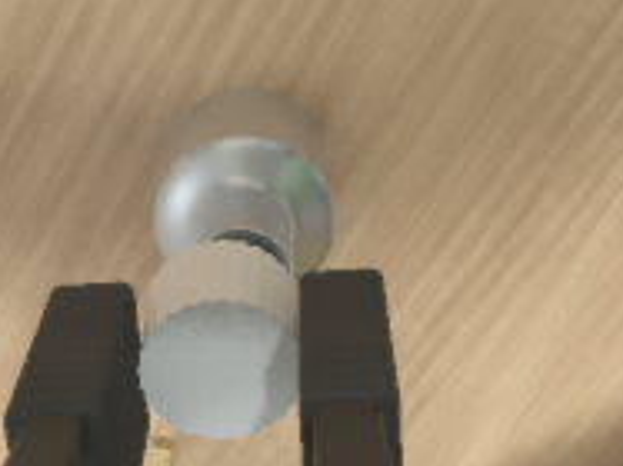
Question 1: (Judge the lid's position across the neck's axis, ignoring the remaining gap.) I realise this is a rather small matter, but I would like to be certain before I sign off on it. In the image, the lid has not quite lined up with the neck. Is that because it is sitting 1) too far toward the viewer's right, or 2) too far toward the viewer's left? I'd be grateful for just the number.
2
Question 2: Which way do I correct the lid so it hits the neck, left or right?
right
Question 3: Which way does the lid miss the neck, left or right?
left
